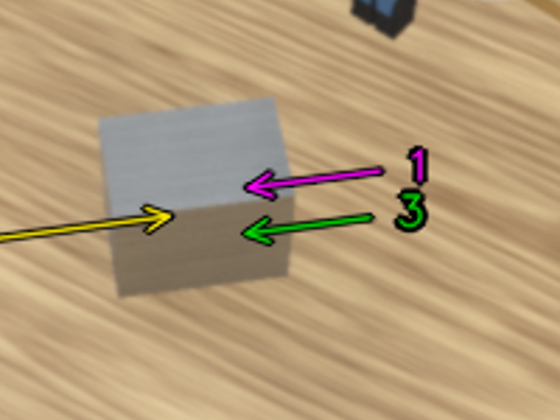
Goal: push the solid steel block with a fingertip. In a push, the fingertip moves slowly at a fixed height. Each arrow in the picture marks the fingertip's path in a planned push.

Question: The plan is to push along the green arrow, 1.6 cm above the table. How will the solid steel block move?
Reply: It slides, and turns clockwise by about 25° (seen from above).
